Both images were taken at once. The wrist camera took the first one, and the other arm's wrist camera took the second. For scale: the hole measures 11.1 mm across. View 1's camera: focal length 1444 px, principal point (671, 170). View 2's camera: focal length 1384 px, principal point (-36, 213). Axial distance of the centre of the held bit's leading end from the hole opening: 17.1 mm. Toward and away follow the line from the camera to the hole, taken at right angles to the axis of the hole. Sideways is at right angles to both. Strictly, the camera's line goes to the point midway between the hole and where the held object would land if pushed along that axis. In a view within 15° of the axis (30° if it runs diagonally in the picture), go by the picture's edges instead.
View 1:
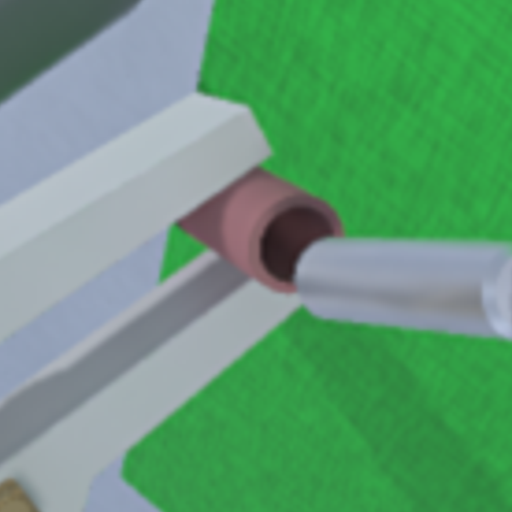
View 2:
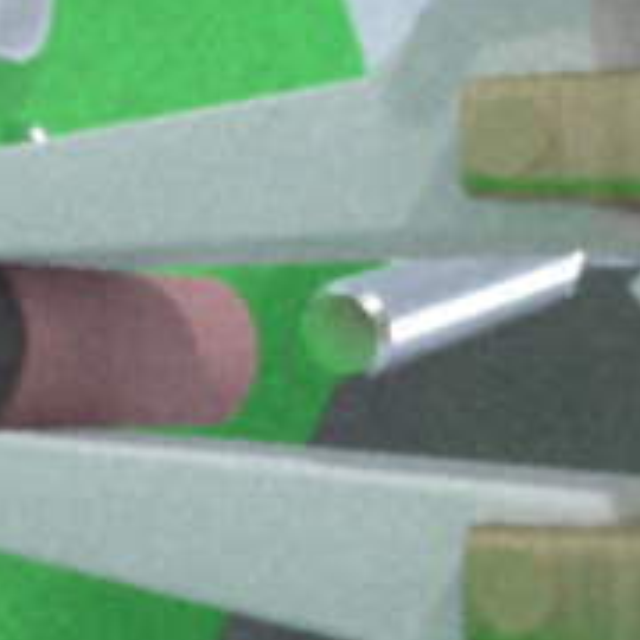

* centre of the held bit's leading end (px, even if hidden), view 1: (330, 278)
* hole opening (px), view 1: (297, 244)
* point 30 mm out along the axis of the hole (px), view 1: (403, 307)
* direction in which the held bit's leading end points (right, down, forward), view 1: [-0.63, 0.03, 0.77]
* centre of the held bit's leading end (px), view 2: (340, 333)
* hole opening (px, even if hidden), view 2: (199, 351)
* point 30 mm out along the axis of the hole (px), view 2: (397, 357)
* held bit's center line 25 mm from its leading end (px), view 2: (457, 291)
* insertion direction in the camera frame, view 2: [-0.81, -0.08, -0.58]
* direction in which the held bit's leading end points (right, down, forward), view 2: [-0.72, 0.13, -0.69]
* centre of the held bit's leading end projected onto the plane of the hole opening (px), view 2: (221, 328)
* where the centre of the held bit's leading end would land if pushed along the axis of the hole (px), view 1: (273, 243)
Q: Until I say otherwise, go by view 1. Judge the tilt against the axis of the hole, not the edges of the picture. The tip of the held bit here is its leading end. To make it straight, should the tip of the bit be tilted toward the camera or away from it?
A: The tip should be tilted 8° toward the camera.
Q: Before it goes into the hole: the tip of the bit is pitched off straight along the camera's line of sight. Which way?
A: Away from the lens
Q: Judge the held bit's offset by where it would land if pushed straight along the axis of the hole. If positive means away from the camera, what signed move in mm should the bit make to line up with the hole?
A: +3.2 mm
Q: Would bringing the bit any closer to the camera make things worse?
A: Yes
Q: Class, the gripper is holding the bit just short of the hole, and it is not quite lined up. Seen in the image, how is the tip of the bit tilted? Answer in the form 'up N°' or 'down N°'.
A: down 12°
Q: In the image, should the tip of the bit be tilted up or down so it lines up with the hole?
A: up
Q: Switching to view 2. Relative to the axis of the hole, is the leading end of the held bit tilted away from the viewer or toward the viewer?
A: toward
